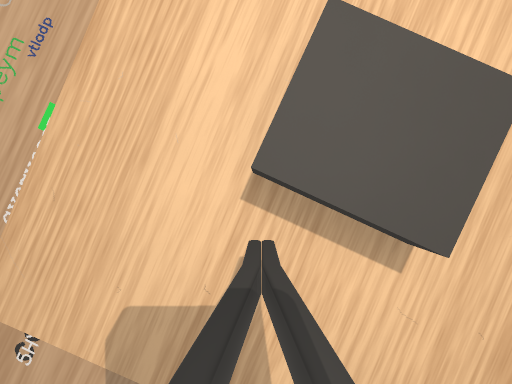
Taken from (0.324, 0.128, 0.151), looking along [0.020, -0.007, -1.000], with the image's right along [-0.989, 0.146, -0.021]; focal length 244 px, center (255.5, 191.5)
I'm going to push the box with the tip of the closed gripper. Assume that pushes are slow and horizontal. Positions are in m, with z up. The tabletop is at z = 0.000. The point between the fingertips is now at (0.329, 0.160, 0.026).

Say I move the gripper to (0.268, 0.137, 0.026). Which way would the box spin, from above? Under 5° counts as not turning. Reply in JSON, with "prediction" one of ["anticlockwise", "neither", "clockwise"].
{"prediction": "anticlockwise"}

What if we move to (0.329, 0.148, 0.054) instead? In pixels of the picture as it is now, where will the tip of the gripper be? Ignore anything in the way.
(256, 243)

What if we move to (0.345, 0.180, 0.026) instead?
(235, 298)
